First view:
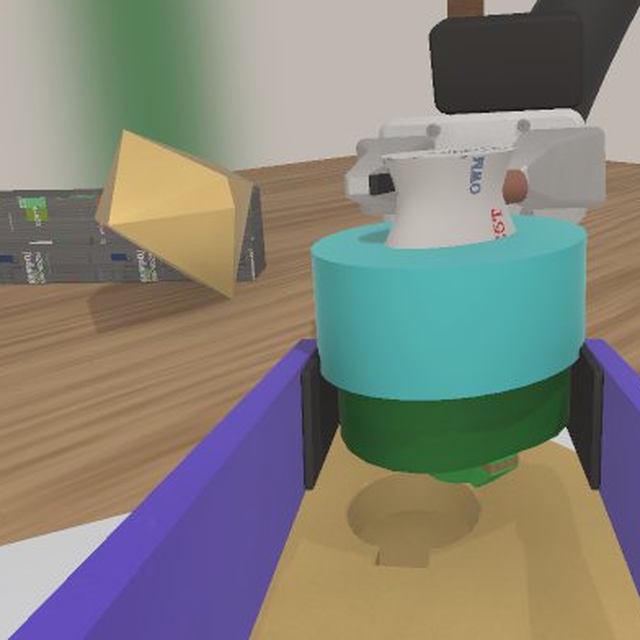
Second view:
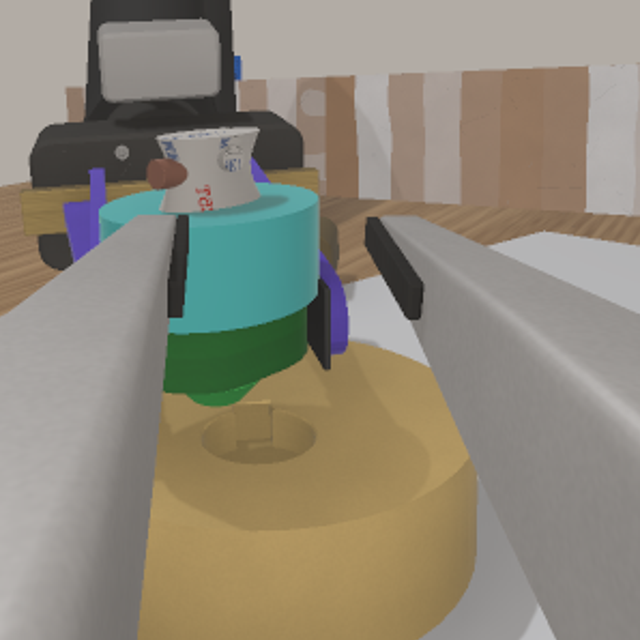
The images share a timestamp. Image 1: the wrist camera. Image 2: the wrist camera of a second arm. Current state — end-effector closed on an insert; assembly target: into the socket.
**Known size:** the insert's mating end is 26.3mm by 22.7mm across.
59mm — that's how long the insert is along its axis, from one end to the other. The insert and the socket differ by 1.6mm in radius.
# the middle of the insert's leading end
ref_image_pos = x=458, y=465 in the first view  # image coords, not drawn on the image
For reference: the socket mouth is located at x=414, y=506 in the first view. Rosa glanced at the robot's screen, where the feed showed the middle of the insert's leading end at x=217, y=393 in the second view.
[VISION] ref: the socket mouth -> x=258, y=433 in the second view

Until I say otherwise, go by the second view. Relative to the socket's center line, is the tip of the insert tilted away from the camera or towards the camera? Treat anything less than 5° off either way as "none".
none
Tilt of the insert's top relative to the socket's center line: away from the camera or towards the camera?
towards
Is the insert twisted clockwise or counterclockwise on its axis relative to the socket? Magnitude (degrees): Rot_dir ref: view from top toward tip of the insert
counterclockwise, 37°
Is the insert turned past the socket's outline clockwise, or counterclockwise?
counterclockwise
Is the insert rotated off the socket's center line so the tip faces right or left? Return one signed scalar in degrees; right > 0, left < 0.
-1
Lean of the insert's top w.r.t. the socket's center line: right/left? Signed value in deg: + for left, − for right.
-1
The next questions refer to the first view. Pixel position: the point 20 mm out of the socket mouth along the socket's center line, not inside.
x=411, y=414
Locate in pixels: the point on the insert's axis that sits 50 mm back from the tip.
x=452, y=205
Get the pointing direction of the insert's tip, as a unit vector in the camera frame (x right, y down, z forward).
[0.02, 0.98, 0.22]
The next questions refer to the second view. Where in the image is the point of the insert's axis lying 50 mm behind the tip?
x=210, y=176
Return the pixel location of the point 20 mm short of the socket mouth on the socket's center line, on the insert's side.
x=255, y=350
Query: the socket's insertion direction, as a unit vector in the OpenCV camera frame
[0.04, 0.99, 0.16]
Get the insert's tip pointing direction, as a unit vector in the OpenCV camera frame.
[0.03, 0.98, 0.20]
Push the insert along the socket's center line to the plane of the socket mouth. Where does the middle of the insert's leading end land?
x=219, y=435
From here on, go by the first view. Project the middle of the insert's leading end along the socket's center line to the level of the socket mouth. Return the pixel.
x=459, y=511
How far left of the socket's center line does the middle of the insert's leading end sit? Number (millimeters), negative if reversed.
-8.7
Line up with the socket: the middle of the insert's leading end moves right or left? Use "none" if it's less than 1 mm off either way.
left
